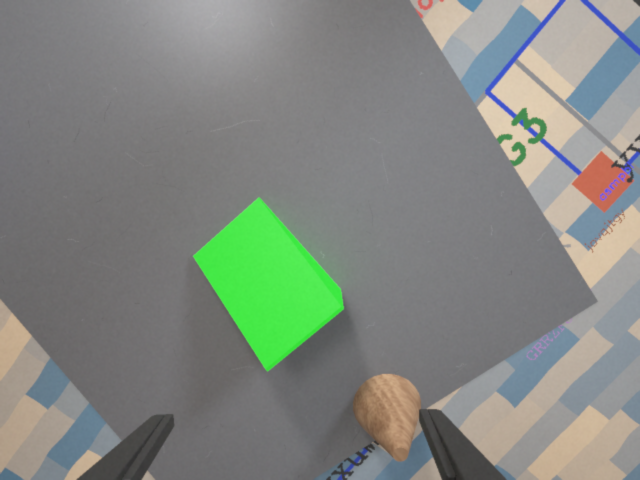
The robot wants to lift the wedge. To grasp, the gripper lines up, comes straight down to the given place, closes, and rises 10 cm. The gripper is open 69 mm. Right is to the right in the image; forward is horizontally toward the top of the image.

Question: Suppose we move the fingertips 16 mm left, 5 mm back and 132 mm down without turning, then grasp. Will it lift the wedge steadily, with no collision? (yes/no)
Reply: no

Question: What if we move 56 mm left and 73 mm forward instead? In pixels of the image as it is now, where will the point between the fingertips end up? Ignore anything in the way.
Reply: (74, 154)

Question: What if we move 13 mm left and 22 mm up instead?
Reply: (230, 476)

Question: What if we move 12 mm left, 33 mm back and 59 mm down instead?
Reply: (278, 404)

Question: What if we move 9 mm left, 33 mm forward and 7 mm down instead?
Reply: (265, 296)
